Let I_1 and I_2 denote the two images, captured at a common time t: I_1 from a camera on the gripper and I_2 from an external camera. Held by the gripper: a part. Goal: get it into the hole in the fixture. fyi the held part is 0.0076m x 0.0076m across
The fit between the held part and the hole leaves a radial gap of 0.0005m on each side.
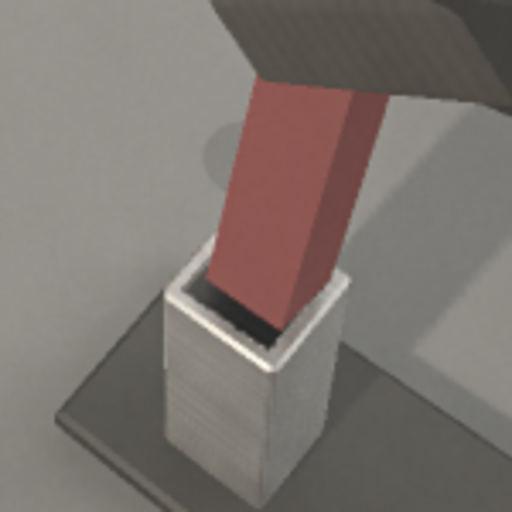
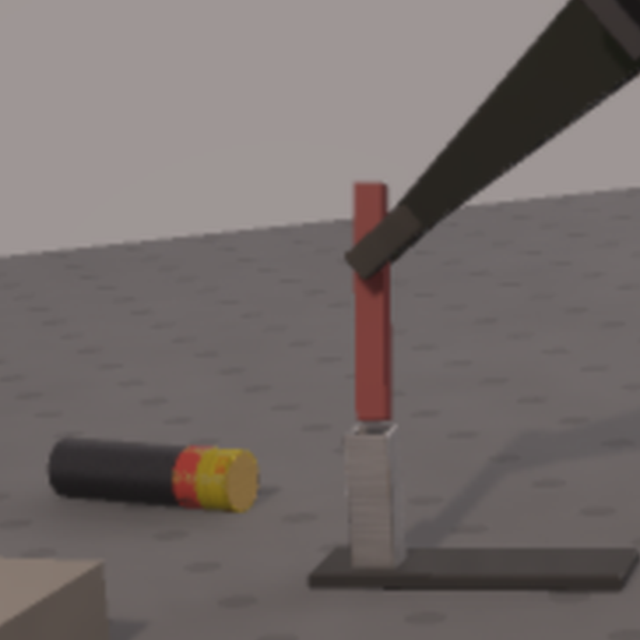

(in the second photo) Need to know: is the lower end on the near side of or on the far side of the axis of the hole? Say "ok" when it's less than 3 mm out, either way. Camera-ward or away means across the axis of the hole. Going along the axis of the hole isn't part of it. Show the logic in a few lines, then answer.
The second photo: lower end at [374, 420], hole at [370, 430]
The first photo: lower end at [267, 281], hole at [255, 283]
Let g be the gap along the axis, d the offset away from the second photo's camera, and s the offset to the right in the second photo
s ≈ 1.2 mm
In the second photo it looks 2.3 mm out along the axis: 0.98 g + 0.21 d = 2.3
In the first photo it looks 0.3 mm out along the axis: 0.44 g + 0.87 d - 0.24 s = 0.3
Solving: g = 2.5 mm, d = -0.6 mm
Final answer: ok
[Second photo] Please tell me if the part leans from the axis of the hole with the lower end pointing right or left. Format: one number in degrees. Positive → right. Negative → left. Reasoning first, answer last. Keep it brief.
Lower end at [374, 420]
50 mm back along its center line: [371, 226]
If it were straight, that would be at [361, 226]
The difference has a component of 9.7 px right
At about 3.92 px/mm, that's 9.7 / 3.92 = 2.5 mm
Its upper end leans asin(2.5 / 50) = 3° that way, so its lower end points left
Final answer: -3
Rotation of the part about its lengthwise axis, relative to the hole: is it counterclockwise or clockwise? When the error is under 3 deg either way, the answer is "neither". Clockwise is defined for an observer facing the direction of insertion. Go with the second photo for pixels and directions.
neither
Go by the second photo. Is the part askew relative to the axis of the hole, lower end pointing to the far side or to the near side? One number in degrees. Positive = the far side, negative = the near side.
-16
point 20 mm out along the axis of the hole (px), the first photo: [264, 172]
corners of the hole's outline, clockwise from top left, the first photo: [242, 222], [326, 278], [269, 348], [185, 289]
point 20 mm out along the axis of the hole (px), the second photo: [365, 353]
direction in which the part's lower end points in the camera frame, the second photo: [0.01, 1.00, -0.06]
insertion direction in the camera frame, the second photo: [0.07, 0.97, 0.21]
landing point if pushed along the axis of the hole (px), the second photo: [375, 430]
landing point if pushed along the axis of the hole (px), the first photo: [266, 294]
